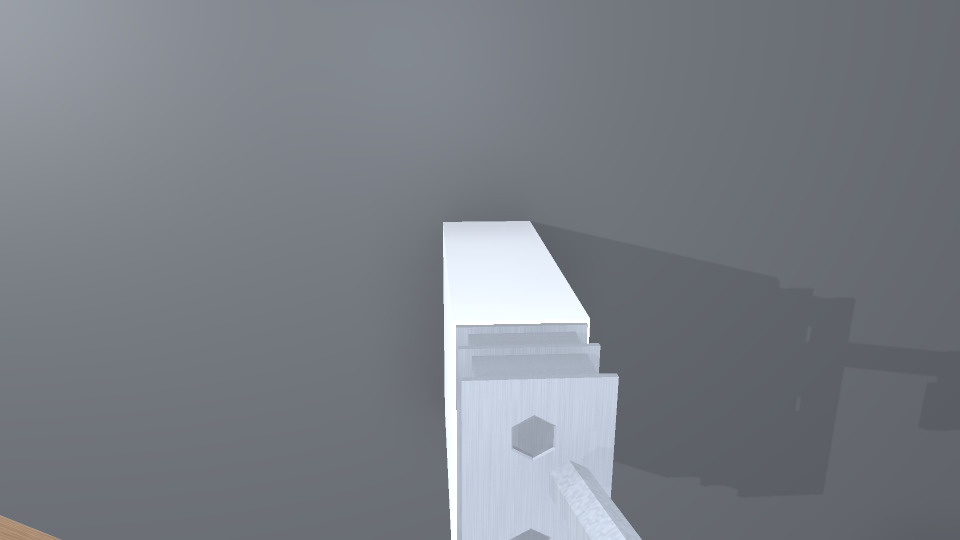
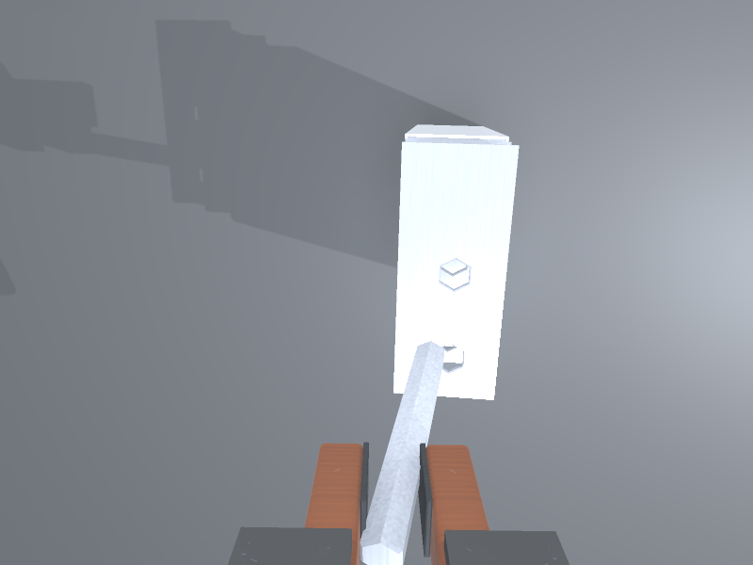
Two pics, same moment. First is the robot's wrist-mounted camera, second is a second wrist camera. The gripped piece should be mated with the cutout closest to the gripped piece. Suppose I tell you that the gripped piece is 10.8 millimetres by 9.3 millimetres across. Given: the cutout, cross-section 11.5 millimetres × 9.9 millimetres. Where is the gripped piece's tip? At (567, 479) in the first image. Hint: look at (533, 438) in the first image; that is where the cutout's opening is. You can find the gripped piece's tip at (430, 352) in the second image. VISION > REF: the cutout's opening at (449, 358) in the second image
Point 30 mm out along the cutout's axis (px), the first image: (555, 514)
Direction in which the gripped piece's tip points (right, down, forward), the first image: [-0.18, -0.16, 0.97]
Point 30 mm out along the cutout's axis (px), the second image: (450, 401)
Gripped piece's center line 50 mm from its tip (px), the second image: (406, 453)
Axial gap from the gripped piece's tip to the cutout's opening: 8.9 mm
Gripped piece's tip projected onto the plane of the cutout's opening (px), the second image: (431, 342)
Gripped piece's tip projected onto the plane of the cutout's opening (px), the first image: (560, 459)
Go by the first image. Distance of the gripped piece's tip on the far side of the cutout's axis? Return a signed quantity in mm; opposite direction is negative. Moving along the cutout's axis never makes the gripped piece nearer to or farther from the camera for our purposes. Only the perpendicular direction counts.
7.8
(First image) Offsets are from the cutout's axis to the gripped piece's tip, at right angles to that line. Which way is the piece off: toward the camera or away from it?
Away from the camera, 7.8 mm.
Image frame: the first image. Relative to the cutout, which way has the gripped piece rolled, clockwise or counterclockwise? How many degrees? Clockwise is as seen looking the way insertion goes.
Counterclockwise, 0.6°
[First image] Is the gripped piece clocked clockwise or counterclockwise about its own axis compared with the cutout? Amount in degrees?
Counterclockwise, 0.6°
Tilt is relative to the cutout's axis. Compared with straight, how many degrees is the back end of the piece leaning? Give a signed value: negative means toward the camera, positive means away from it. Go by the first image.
-5.3°
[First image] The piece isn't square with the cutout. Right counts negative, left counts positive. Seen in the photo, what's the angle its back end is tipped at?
-8.2°
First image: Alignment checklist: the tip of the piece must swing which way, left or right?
right
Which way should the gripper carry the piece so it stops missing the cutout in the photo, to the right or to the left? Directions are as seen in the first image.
It should carry it to the left.
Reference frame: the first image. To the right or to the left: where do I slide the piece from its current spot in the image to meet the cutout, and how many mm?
To the left, 4.8 mm
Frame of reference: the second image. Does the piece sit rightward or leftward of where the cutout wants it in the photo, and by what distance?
Leftward, 6.4 mm
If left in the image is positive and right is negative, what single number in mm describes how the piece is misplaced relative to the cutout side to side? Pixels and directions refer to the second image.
+6.4 mm
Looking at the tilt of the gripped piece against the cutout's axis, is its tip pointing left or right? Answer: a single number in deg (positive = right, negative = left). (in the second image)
6.8
